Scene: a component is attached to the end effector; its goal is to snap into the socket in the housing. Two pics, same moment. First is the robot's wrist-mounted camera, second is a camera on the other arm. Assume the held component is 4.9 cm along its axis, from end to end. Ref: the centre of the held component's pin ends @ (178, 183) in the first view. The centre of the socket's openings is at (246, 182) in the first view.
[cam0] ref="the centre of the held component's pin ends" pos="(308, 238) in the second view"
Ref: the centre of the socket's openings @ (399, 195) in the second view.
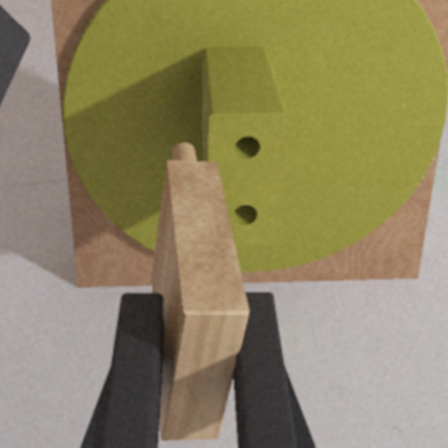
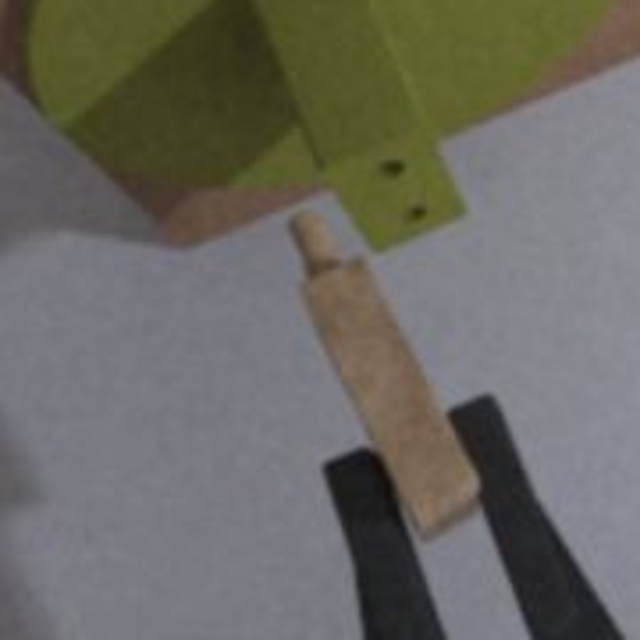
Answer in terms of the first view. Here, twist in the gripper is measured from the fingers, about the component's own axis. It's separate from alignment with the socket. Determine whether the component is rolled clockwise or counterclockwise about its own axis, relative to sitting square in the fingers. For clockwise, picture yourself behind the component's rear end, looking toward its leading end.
clockwise

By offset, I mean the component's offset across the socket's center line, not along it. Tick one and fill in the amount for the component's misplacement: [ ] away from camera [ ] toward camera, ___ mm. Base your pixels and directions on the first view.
Toward camera, 1.9 mm

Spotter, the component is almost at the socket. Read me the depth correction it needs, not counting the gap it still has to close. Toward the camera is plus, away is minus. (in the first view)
-1.9 mm

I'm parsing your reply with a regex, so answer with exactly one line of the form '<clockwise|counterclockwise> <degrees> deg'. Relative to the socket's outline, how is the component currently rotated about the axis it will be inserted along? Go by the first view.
clockwise 8 deg

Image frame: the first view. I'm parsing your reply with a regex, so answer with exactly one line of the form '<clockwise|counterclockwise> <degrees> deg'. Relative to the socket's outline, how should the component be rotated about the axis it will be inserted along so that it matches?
counterclockwise 8 deg

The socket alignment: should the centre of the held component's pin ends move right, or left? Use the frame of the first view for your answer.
right

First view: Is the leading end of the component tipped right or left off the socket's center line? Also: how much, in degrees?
4° left

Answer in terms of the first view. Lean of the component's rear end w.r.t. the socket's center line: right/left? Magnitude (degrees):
4° right

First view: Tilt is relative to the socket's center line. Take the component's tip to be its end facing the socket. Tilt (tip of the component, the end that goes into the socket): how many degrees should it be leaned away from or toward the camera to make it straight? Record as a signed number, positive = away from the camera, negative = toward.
5°

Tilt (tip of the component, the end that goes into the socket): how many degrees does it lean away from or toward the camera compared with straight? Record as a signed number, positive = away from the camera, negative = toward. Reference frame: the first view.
-5°
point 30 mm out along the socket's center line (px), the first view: (262, 276)
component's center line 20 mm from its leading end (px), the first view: (186, 248)
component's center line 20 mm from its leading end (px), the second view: (364, 348)
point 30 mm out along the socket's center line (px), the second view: (470, 360)
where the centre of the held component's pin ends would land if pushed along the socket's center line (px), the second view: (306, 233)
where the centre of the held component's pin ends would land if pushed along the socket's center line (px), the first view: (178, 180)
